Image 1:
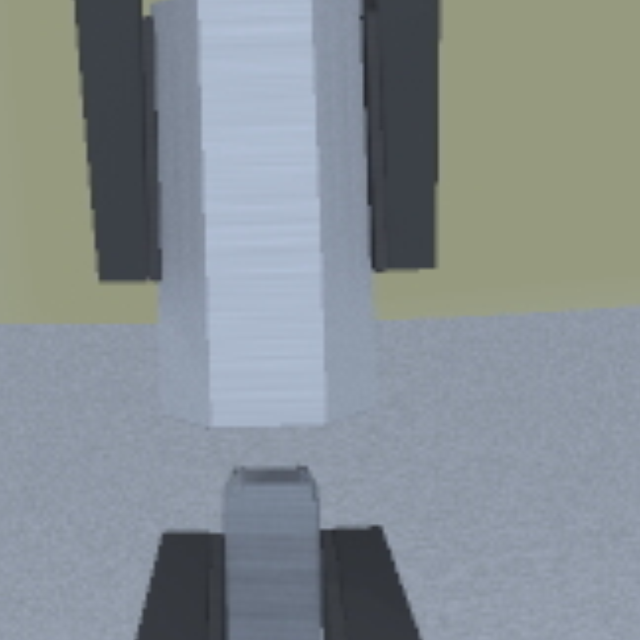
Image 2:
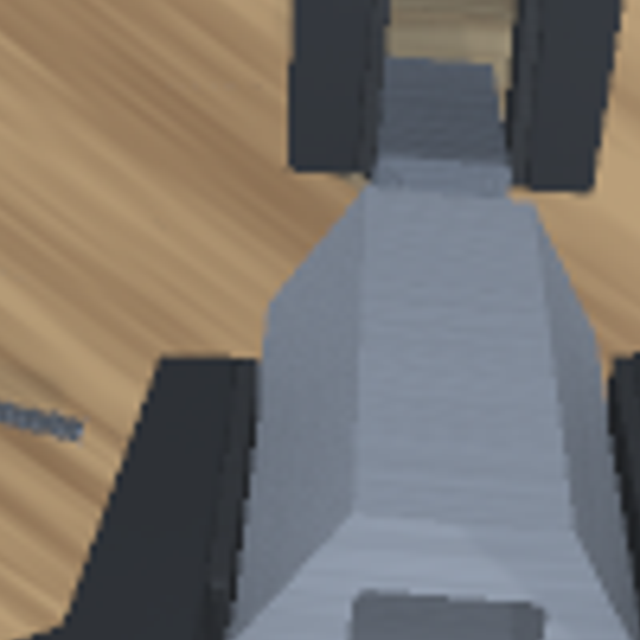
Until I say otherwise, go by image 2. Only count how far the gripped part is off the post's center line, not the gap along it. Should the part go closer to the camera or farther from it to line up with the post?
Closer
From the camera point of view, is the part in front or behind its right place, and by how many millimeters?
Behind, 5 mm
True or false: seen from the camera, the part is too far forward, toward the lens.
False
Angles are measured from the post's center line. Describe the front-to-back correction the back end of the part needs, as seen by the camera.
Leaning toward the camera
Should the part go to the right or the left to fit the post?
It should go to the right.
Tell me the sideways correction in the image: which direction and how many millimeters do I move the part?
Right, 1 mm
